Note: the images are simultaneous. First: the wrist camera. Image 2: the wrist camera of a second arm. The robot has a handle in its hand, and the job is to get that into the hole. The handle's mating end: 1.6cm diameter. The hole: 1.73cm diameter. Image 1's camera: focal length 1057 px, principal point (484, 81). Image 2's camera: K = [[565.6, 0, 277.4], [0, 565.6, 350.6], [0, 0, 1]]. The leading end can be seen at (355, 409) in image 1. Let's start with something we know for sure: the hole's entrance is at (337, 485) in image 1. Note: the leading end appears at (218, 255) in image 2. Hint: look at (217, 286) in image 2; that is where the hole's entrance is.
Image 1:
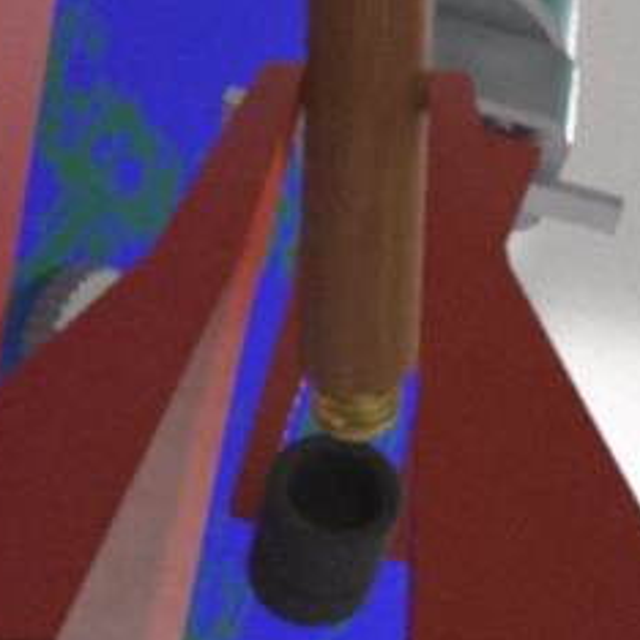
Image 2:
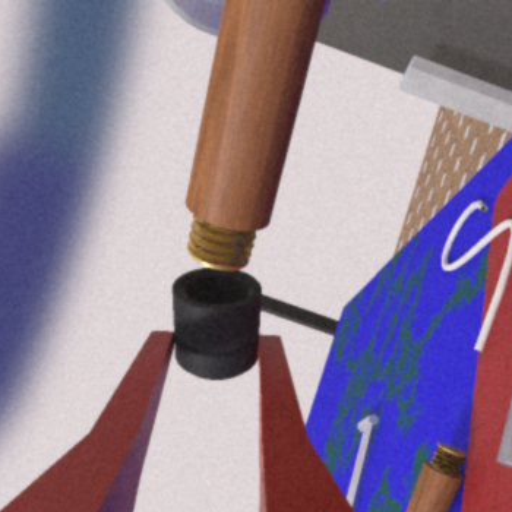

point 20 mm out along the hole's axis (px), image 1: (362, 403)
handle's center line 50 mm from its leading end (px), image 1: (364, 158)
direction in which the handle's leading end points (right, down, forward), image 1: [-0.08, 0.90, 0.43]
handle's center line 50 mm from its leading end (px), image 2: (268, 31)
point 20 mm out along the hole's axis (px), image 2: (217, 213)
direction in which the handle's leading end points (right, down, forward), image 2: [-0.26, 0.78, 0.56]
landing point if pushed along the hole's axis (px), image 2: (218, 297)
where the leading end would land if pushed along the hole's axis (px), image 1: (341, 455)
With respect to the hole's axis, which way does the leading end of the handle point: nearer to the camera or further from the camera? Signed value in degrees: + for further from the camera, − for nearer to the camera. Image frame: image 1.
-2
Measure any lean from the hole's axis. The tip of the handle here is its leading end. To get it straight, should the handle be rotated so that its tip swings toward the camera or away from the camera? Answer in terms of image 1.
Away from the camera
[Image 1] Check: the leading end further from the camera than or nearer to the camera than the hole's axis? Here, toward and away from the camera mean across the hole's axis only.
further
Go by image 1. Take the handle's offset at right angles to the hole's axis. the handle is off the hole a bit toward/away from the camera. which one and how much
away, 6.4 mm
